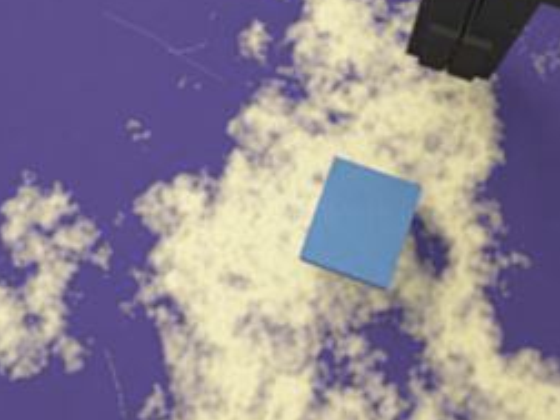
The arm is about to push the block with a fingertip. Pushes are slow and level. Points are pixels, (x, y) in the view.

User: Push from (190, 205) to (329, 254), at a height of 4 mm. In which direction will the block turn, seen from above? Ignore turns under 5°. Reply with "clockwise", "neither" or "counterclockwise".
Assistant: counterclockwise

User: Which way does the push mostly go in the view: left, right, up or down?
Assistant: right
